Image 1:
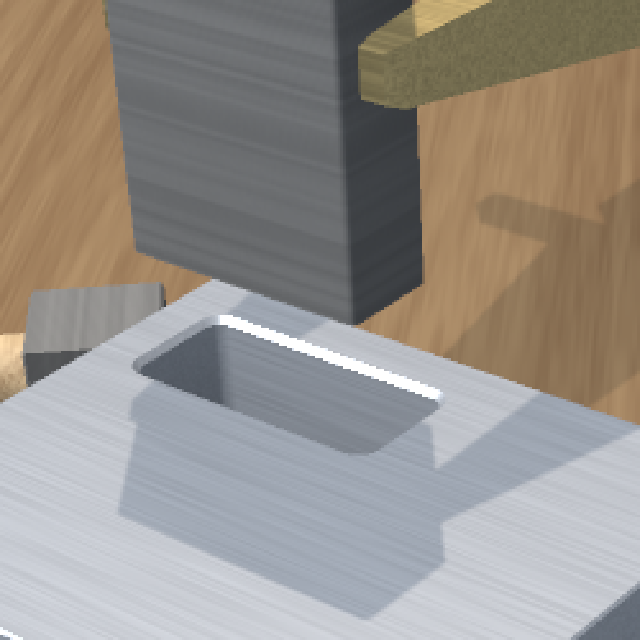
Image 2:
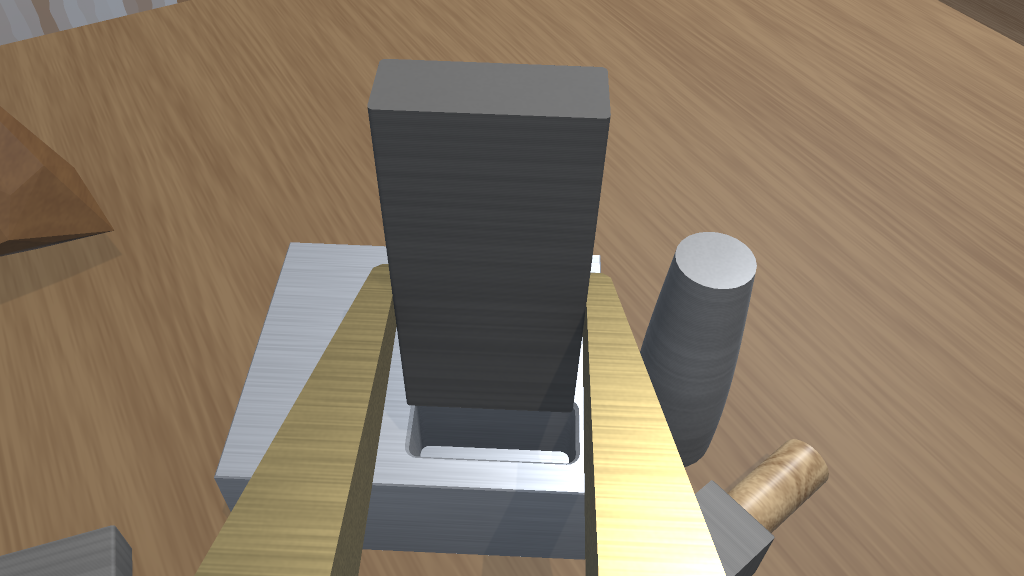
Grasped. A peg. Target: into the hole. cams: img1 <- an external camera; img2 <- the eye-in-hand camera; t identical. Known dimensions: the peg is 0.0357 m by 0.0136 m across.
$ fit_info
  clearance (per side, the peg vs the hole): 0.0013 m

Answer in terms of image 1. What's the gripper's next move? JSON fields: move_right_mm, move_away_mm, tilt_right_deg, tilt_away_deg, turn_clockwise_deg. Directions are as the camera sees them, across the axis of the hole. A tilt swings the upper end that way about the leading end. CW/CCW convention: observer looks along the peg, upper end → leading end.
{"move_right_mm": 0.0, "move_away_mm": 0.9, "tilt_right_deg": 0, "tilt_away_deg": 0, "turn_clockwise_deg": 0}
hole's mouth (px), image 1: [286, 381]
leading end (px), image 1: [276, 265]
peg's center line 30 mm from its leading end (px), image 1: [257, 26]
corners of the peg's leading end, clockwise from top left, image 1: [131, 250], [205, 209], [427, 281], [354, 327]
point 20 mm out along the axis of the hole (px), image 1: [274, 236]
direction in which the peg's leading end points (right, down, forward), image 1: [0.07, 0.80, 0.60]
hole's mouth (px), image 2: [493, 427]
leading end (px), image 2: [491, 383]
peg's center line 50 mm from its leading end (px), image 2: [491, 212]
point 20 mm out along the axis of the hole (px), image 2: [493, 376]
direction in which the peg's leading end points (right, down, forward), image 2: [-0.02, 0.68, 0.73]
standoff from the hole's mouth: 16.5 mm
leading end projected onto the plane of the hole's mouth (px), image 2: [491, 425]
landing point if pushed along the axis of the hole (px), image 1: [286, 385]

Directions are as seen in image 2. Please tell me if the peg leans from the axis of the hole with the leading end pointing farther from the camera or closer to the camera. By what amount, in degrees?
0 degrees
